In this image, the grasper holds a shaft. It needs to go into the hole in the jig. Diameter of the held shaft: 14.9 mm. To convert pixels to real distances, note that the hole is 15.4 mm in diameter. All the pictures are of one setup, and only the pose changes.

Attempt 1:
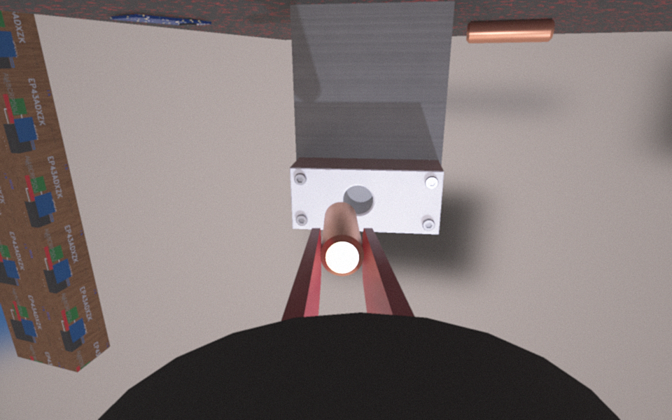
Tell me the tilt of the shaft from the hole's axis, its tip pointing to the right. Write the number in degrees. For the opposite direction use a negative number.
-5

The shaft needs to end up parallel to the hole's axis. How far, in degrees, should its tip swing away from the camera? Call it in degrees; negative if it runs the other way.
-8

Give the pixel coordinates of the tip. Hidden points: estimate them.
(340, 216)

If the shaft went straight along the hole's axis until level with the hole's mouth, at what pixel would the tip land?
(344, 204)

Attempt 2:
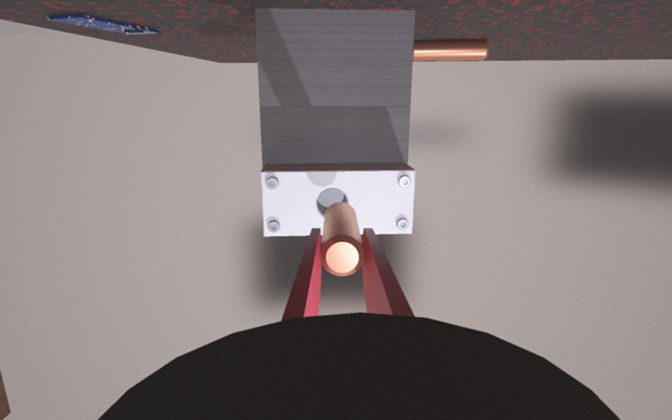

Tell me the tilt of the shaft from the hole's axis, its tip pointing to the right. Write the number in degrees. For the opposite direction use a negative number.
3

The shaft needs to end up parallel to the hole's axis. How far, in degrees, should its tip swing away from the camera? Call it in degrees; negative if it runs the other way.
-3

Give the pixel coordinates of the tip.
(340, 216)

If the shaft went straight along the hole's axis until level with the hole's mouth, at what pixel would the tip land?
(338, 209)

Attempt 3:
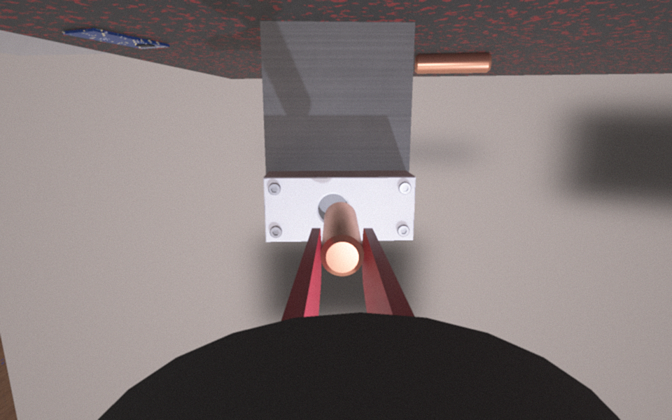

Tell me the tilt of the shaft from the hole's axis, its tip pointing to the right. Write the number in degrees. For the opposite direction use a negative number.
2

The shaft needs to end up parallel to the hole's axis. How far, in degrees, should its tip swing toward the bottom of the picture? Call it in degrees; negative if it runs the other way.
0

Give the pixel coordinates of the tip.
(340, 216)

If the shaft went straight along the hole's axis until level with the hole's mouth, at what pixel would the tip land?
(339, 209)

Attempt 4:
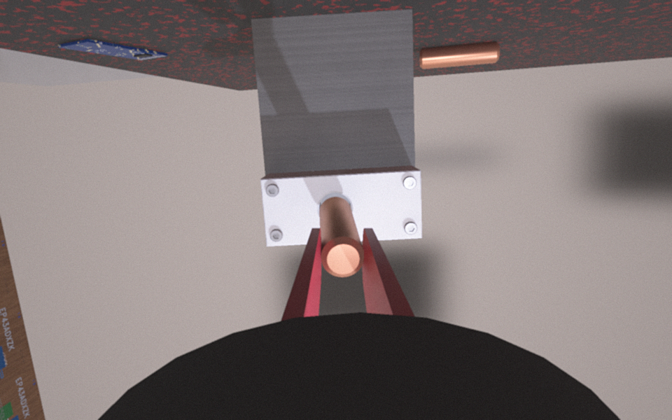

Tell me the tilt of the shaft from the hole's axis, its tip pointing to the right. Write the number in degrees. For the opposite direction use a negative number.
-3

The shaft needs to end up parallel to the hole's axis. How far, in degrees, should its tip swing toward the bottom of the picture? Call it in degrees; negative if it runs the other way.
5

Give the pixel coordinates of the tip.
(335, 211)

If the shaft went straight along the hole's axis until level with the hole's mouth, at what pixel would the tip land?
(335, 209)

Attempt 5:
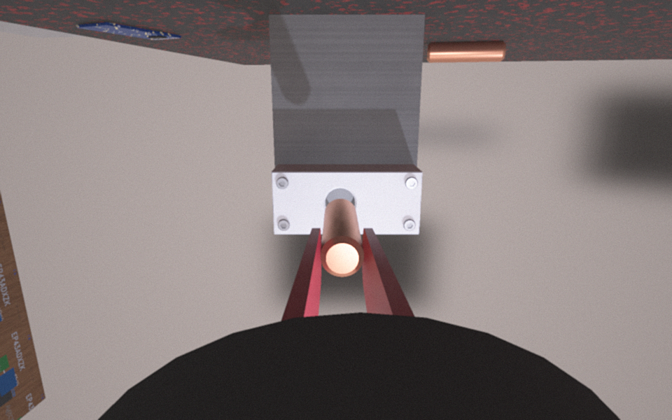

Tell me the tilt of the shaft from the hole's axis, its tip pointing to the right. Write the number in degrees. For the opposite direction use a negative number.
0

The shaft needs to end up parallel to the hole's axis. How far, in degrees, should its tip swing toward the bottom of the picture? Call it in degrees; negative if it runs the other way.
0

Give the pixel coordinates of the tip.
(340, 213)

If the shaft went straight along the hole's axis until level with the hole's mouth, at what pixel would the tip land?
(340, 203)

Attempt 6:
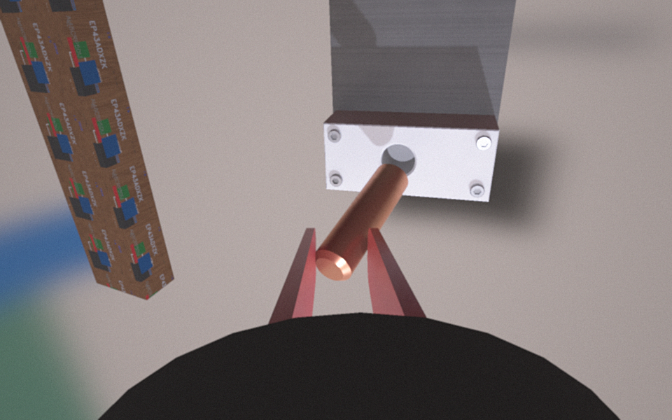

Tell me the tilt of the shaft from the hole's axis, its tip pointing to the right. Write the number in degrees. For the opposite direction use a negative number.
11

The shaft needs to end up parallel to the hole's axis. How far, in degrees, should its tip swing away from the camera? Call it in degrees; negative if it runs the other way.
19

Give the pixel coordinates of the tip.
(393, 175)

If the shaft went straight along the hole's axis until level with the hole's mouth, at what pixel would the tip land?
(397, 164)

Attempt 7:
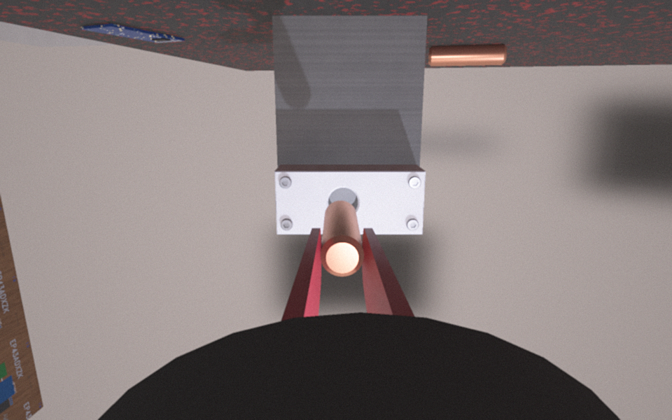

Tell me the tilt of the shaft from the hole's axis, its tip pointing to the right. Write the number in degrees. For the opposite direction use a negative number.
0

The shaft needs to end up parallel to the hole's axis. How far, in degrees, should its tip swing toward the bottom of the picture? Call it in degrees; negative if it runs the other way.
0

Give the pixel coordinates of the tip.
(340, 215)

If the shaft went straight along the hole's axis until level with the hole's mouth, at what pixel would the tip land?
(340, 205)

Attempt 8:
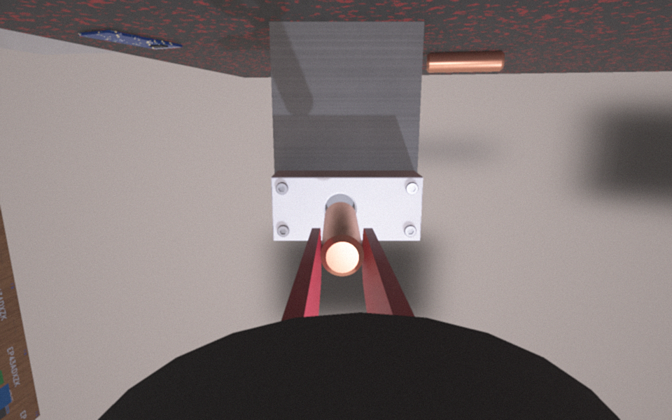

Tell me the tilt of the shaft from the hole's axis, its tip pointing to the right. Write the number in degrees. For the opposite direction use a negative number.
0

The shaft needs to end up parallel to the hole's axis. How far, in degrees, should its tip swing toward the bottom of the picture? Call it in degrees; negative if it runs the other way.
0

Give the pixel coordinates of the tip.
(340, 216)

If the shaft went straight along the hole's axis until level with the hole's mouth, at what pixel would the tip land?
(340, 208)
